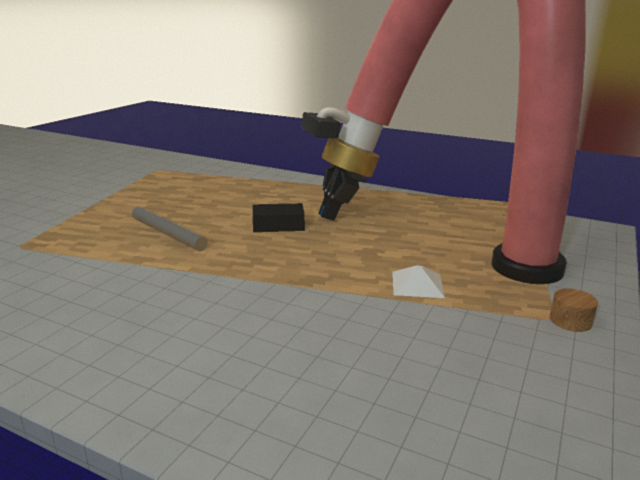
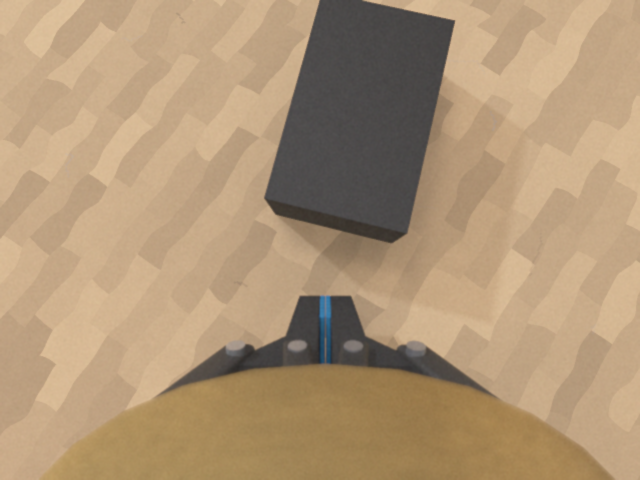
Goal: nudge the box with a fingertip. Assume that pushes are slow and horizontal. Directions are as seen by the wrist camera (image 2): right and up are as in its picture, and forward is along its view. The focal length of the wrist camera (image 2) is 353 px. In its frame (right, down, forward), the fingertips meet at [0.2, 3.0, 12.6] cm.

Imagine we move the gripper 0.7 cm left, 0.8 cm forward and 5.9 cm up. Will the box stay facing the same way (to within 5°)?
No

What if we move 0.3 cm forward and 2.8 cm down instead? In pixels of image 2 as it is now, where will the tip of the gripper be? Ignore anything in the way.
[325, 398]

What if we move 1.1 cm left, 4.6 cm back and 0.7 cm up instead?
[278, 340]
